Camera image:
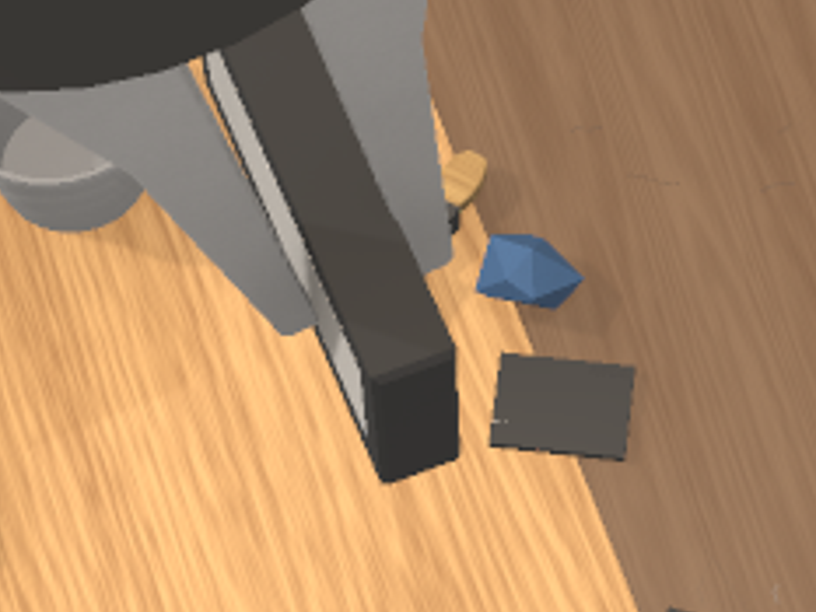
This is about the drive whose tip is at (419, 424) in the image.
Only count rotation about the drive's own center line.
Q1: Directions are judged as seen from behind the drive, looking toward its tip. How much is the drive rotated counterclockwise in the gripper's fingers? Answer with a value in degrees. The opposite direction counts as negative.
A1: 10

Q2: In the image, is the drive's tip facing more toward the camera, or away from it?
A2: Toward

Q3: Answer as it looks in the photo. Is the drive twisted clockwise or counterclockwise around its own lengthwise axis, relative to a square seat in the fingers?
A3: Clockwise

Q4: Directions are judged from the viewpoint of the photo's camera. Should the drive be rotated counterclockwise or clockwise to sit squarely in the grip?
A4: Counterclockwise

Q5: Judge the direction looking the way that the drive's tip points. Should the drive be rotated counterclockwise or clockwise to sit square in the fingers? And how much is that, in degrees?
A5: Clockwise, 10 degrees
